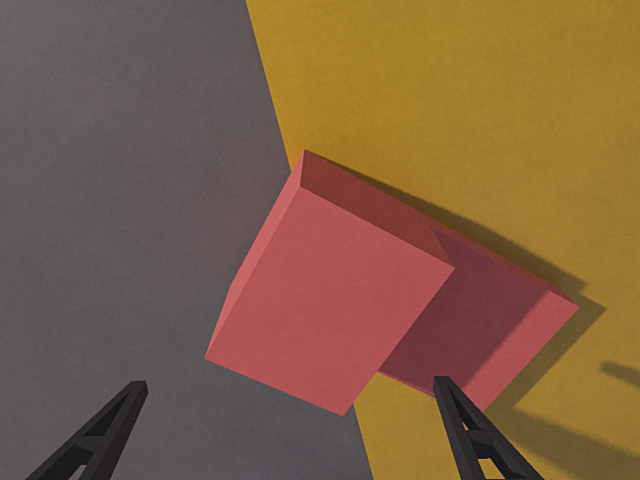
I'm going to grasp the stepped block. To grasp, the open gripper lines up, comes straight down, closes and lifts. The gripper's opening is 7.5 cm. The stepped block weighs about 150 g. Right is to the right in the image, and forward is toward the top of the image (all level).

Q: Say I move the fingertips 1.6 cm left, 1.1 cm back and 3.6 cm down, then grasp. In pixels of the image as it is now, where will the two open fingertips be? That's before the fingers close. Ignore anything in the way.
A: (142, 338) and (359, 335)

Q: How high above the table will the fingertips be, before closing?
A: 1.9 cm

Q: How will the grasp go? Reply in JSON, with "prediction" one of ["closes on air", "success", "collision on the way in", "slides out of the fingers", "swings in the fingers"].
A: {"prediction": "collision on the way in"}

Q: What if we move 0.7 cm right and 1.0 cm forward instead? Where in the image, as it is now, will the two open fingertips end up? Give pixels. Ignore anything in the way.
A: (167, 356) and (464, 351)

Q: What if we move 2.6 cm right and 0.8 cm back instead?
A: (247, 409) and (524, 405)

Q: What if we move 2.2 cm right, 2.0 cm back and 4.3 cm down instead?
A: (257, 346) and (459, 342)
